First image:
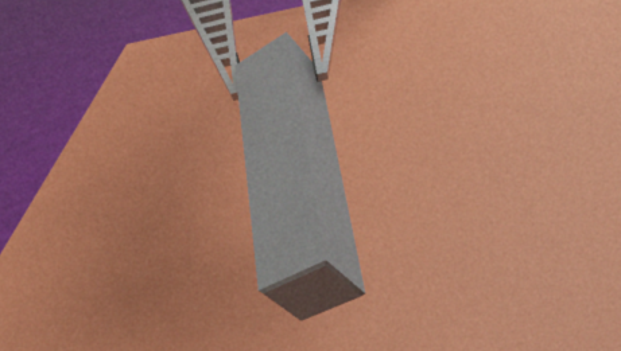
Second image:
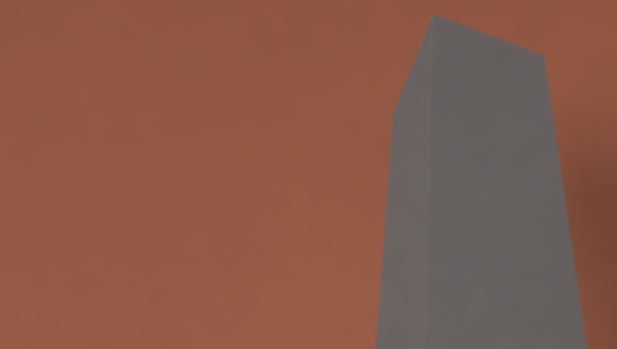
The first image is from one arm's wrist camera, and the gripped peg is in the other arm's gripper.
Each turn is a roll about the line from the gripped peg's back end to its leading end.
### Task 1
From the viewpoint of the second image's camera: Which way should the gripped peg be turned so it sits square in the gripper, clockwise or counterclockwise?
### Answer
counterclockwise

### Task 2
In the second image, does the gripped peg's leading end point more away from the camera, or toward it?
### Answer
away

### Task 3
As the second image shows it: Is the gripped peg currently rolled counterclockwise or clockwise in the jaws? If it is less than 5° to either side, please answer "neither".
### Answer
clockwise
